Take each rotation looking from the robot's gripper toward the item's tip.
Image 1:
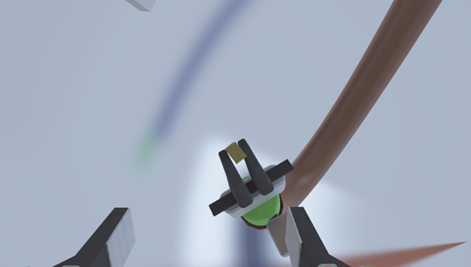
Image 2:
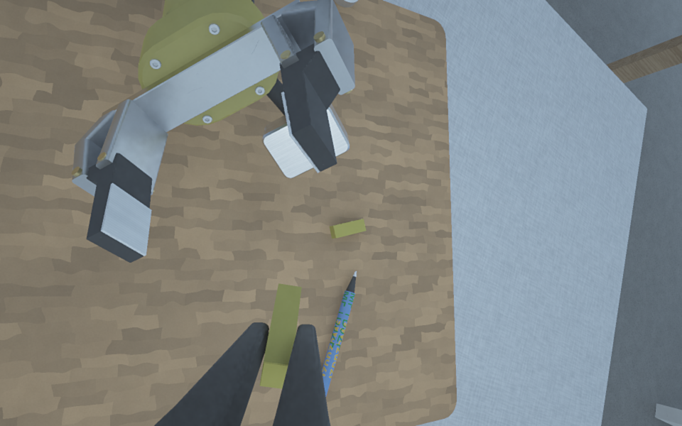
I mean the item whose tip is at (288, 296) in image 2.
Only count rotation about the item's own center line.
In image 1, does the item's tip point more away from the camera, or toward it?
toward
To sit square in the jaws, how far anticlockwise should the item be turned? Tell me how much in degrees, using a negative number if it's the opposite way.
+8.7
